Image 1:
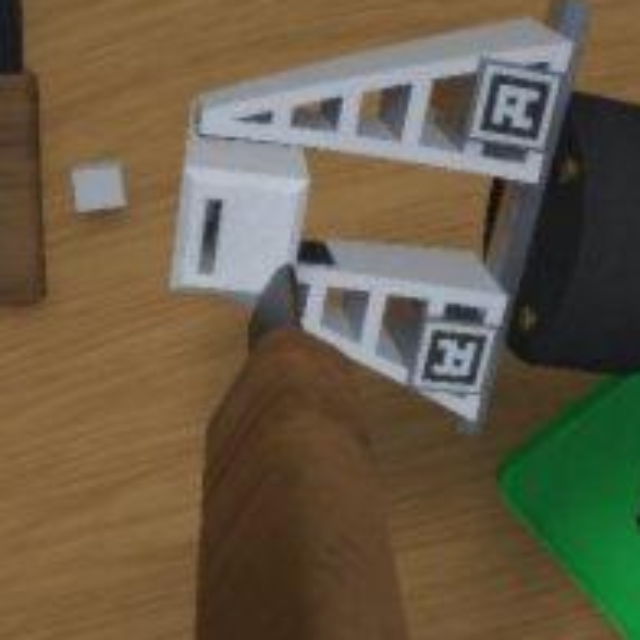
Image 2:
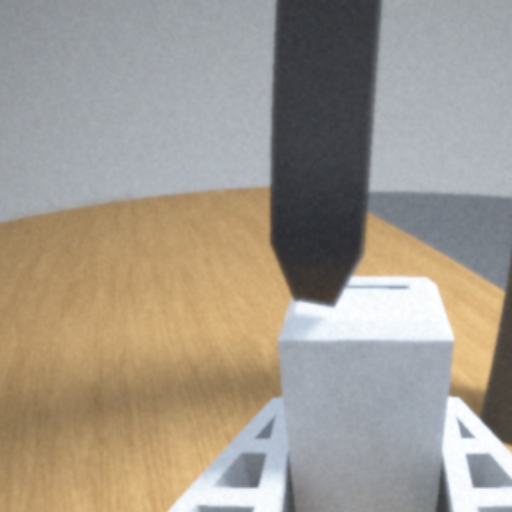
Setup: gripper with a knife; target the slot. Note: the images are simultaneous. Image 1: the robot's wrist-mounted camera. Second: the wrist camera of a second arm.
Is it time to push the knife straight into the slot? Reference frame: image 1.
Not yet. Tilt the knife's rear end 3.7 deg away from the camera, pivoting on its tip. Turn it 22.3 deg counterclockwise, as seen from its rear end. Move the knife 1.0 cm left and 0.8 cm toward the camera. Then guide it straight in.
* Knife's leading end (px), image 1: [270, 282]
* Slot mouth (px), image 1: [209, 239]
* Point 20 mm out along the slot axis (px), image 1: [208, 279]
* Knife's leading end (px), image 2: [314, 303]
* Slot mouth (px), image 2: [361, 285]
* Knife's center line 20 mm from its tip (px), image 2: [318, 160]
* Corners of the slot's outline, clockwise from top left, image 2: [316, 283], [406, 283], [408, 288], [315, 288]
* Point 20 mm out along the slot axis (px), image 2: [361, 161]
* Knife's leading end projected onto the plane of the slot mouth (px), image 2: [315, 314]
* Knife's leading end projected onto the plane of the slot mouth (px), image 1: [270, 279]
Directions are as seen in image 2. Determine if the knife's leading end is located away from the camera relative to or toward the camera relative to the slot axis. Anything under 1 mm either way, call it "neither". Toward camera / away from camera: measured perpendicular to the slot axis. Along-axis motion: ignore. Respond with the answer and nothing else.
Toward
